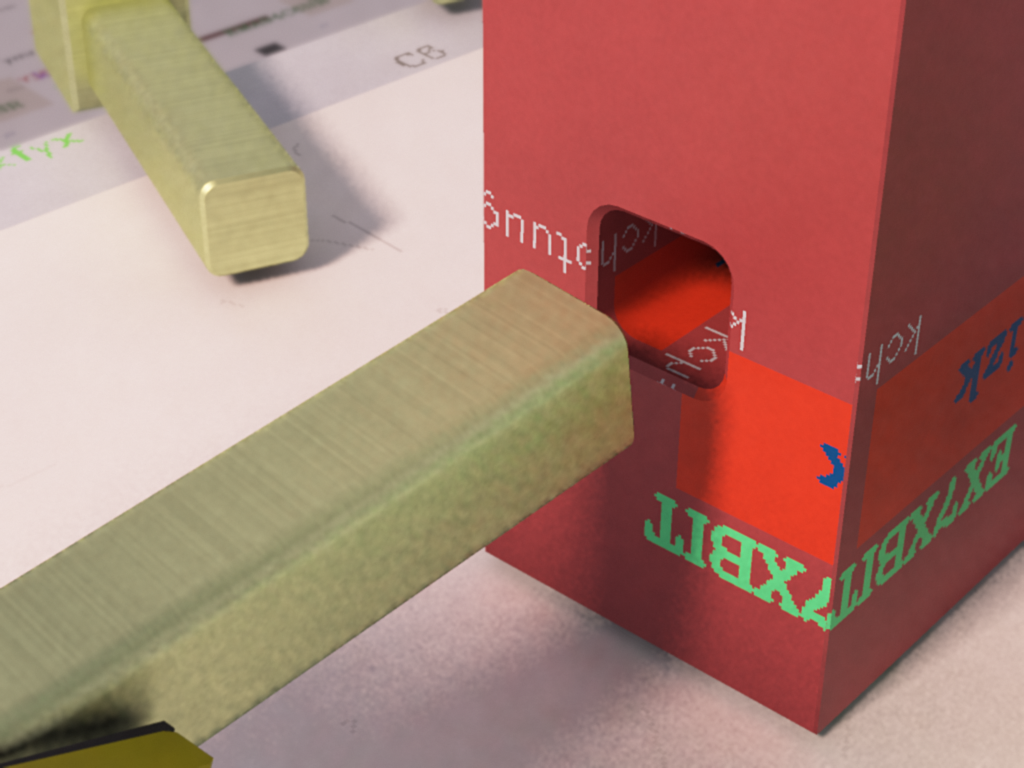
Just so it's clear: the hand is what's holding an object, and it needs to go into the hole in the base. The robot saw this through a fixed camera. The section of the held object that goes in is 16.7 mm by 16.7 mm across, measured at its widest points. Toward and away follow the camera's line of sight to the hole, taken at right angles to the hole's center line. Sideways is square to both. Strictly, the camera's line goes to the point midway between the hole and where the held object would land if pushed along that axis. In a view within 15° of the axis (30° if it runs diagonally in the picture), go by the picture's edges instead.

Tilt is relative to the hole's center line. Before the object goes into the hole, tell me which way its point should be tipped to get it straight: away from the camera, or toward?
Away

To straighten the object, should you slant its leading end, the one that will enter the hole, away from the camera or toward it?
away

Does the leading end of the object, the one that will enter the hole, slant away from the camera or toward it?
toward

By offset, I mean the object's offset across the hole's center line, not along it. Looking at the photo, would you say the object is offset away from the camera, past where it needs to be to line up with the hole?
No

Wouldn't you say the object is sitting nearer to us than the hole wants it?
Yes
